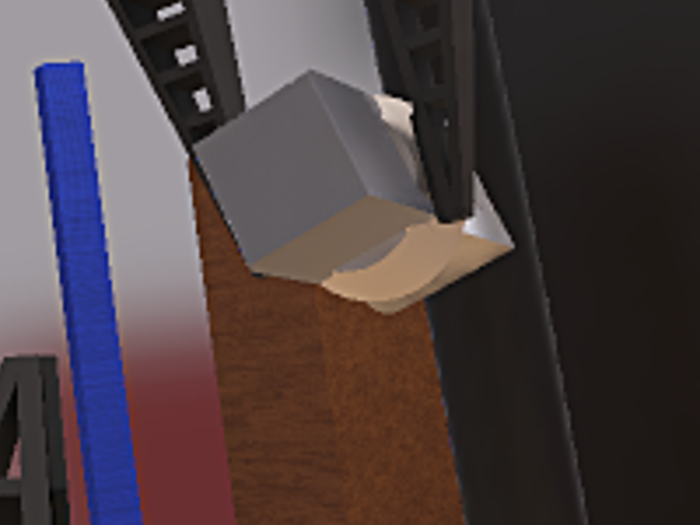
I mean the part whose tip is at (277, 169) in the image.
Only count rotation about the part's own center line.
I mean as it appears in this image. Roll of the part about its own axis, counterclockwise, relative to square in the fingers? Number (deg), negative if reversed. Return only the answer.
14
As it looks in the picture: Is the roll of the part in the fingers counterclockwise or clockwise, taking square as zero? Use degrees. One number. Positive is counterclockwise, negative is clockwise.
14
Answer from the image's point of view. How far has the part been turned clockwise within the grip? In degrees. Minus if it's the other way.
-14
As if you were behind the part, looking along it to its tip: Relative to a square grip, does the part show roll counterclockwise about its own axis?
No
